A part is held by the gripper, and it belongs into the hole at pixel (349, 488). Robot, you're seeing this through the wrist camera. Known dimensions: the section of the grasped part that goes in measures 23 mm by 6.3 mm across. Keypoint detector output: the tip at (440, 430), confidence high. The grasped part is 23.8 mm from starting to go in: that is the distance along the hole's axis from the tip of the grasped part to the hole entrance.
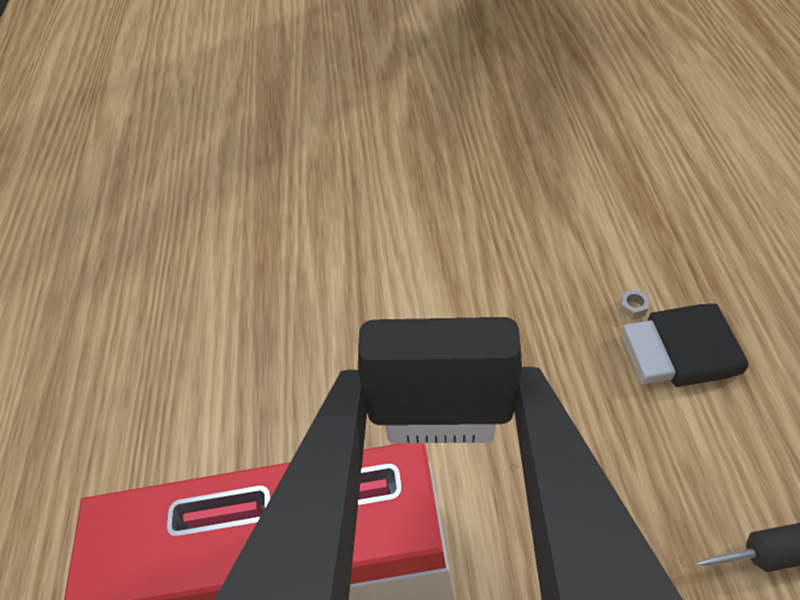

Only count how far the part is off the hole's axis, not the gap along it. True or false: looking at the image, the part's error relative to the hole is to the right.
True

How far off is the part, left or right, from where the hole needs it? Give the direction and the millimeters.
24 mm right

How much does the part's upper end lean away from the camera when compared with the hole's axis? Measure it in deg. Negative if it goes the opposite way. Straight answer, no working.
1

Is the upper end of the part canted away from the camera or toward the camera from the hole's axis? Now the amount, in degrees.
away, 1 deg

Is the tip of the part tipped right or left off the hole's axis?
left

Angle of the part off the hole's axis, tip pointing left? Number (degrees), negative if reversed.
3

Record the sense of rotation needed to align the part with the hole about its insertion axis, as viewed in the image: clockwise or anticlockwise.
anticlockwise

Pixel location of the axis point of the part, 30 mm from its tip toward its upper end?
(438, 355)

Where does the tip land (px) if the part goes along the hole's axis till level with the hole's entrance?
(445, 469)

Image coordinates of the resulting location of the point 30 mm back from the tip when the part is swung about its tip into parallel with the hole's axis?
(431, 361)
